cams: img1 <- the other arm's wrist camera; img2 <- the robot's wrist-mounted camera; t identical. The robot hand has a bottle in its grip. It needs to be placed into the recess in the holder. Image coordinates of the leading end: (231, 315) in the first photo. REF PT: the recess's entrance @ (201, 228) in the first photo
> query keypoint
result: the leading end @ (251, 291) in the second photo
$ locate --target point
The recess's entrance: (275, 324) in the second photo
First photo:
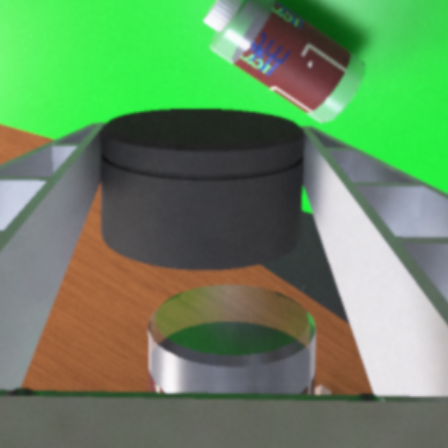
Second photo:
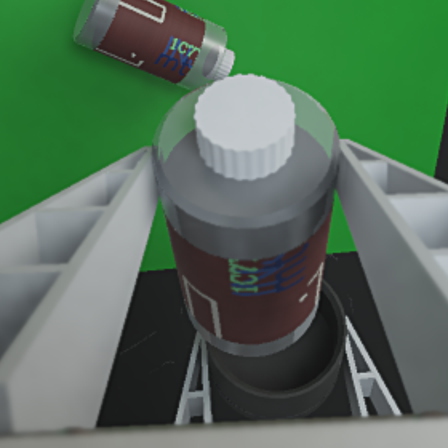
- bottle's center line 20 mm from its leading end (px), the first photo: (231, 380)
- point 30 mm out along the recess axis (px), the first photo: (199, 326)
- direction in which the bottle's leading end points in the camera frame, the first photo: [0.00, -1.00, -0.07]
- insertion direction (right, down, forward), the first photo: [0.02, -0.99, -0.12]
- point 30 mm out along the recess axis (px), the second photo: (277, 288)
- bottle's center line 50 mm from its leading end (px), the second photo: (249, 222)
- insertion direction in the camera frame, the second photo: [0.00, 0.68, 0.73]
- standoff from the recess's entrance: 27 mm
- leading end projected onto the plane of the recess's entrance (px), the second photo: (252, 323)
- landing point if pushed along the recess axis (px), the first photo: (233, 227)

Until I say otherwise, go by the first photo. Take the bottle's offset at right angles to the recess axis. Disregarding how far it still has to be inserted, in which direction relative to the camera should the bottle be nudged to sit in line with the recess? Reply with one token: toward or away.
toward

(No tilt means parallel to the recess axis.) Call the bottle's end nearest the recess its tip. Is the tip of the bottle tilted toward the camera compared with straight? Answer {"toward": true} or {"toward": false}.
{"toward": false}

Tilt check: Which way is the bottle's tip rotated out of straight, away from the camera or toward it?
The tip is rotated 3° away from the camera.

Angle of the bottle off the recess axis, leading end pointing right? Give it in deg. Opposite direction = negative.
-1
